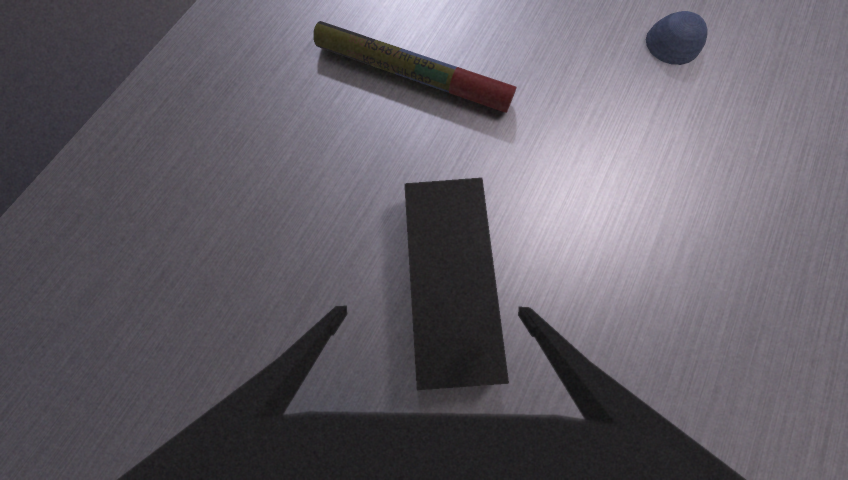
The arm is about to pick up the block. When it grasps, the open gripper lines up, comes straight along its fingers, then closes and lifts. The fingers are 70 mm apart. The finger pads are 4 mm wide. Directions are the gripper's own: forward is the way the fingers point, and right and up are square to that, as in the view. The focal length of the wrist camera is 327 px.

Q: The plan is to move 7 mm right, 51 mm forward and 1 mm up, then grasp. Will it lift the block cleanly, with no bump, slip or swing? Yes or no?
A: Yes
